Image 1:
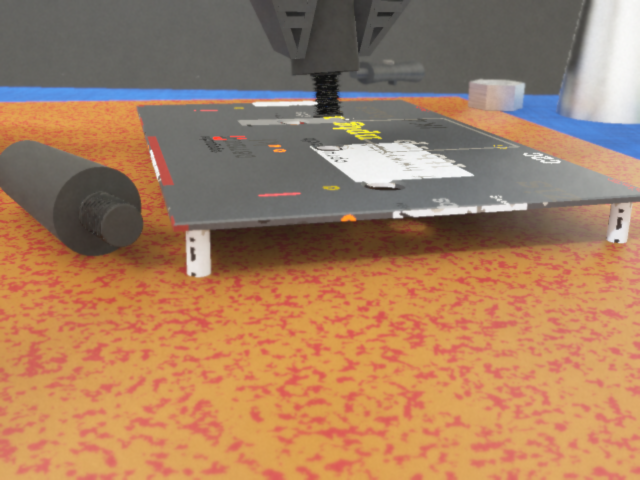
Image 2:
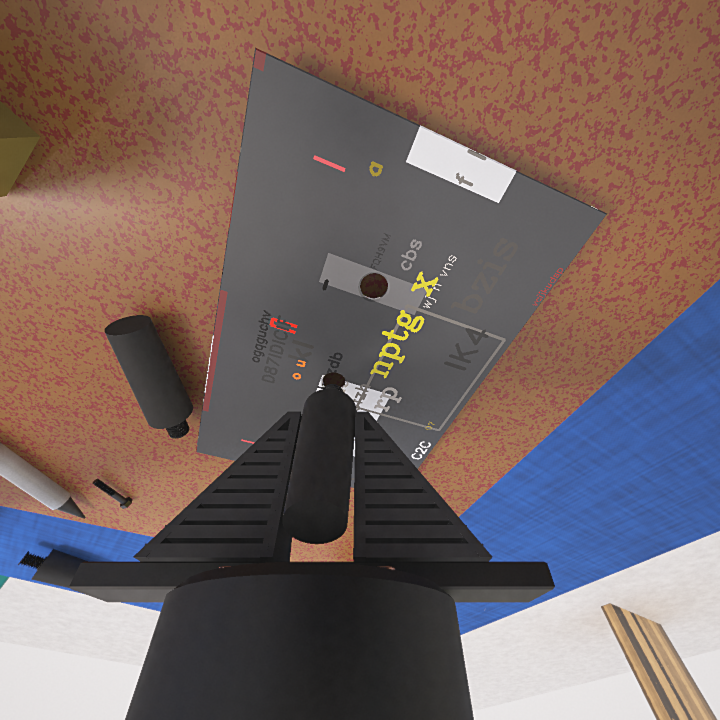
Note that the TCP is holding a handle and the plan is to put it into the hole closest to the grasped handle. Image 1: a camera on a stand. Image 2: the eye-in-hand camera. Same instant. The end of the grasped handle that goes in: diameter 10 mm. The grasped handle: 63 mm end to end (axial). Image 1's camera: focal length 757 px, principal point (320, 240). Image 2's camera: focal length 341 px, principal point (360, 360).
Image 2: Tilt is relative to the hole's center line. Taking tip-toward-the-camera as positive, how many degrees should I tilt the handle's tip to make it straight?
8.6 degrees

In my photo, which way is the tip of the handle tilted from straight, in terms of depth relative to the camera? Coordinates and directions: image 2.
Away from the camera

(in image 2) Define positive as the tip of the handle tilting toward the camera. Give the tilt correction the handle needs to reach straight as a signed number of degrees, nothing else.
8.6

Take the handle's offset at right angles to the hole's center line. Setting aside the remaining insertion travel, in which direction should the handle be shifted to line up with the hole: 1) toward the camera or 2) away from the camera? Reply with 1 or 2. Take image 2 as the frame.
2
